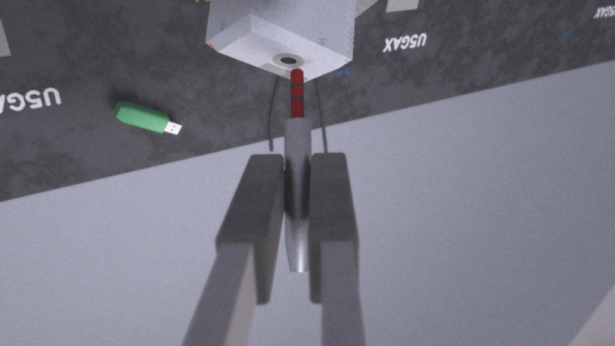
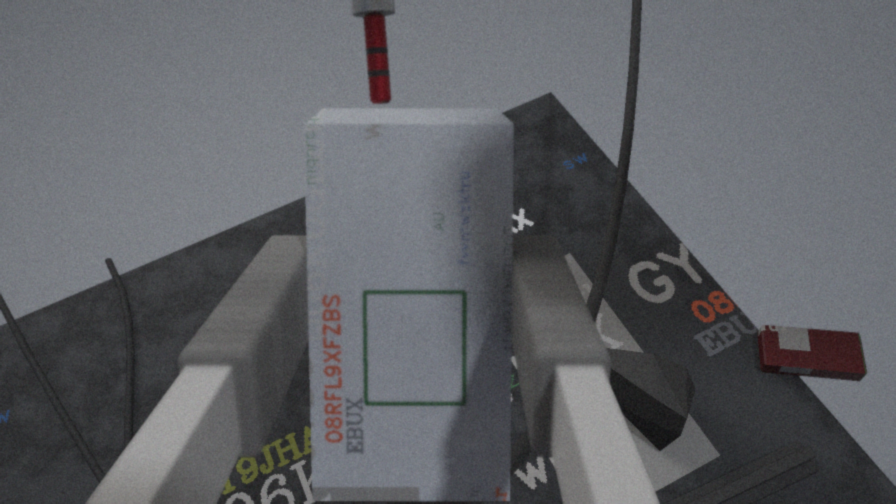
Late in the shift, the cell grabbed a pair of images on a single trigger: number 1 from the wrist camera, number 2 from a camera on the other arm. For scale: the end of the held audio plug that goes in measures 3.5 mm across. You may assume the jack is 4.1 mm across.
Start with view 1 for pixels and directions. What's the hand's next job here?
Swing the held audio plug's rear end 5.1° left, pivoting on its leading end. Move the held audio plug 2 mm left and 2 mm toward the camera. Then push it straight in.
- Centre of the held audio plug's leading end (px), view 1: (297, 70)
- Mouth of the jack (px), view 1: (288, 60)
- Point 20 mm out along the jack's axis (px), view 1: (281, 136)
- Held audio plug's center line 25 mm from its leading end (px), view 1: (298, 164)
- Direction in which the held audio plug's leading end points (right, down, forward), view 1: [-0.02, -0.98, 0.20]
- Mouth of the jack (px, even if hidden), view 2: (400, 112)
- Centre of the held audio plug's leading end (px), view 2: (381, 103)
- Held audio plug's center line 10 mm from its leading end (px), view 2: (375, 39)
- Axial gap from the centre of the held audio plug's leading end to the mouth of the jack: 1 mm
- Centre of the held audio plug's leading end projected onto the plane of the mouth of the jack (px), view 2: (381, 112)
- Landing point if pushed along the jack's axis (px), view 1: (297, 65)

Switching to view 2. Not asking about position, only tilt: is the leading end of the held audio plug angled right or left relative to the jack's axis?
Right
